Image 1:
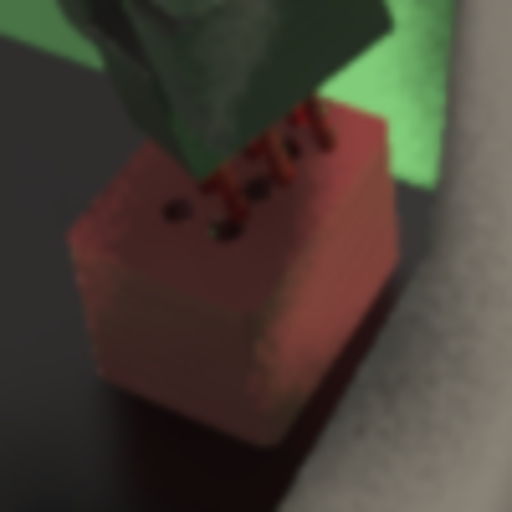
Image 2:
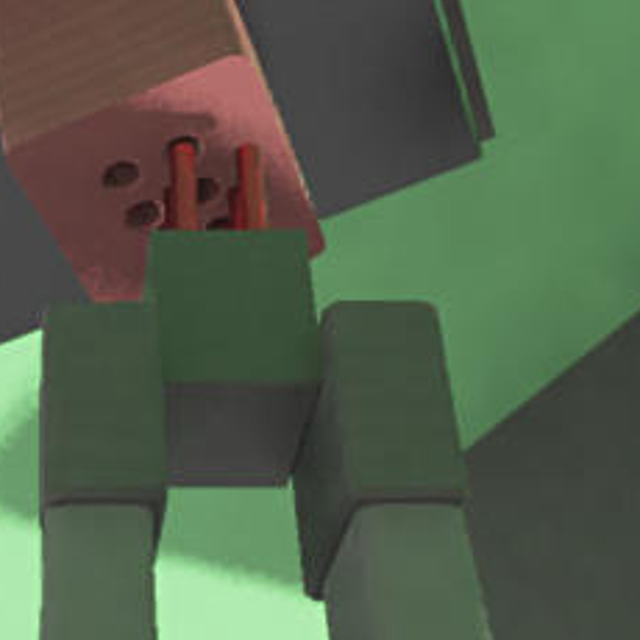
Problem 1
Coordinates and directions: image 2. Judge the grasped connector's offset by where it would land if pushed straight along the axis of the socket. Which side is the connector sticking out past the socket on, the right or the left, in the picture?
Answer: right
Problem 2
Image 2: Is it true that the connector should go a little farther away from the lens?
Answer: Yes
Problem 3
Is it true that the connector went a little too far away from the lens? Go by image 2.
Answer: No
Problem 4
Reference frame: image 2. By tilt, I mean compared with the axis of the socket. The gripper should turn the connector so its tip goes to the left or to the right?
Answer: So the tip goes to the left.
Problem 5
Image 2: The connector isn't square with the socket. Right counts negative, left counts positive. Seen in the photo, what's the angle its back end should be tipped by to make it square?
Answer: -10°
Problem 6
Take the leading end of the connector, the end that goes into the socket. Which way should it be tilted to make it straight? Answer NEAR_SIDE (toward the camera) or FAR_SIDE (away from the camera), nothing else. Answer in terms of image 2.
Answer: FAR_SIDE
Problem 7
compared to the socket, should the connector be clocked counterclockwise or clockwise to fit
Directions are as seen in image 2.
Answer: counterclockwise
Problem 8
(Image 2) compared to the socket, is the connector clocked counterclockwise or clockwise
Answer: clockwise
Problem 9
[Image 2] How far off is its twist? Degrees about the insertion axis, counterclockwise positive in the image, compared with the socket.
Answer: -23
